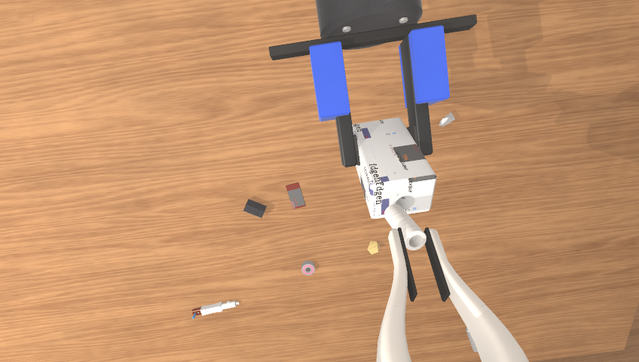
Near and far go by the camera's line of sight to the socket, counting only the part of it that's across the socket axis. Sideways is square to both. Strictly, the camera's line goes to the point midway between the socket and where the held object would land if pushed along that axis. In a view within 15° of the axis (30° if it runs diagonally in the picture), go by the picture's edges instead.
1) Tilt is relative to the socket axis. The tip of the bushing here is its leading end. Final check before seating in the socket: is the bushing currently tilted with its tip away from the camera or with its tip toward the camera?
It is tilted with its tip 14° away from the camera.
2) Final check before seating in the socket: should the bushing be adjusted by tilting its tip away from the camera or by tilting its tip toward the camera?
It should be adjusted by tilting its tip 14° toward the camera.
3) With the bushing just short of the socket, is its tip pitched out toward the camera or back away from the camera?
Back away from the camera
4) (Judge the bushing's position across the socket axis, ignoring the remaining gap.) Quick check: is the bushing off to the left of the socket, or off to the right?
It's off to the left.
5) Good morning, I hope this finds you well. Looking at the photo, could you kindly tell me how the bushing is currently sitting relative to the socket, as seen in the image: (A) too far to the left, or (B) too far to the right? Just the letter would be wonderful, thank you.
A
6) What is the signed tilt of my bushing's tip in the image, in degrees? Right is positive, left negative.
-11°
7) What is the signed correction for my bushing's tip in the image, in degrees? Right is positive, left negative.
11°
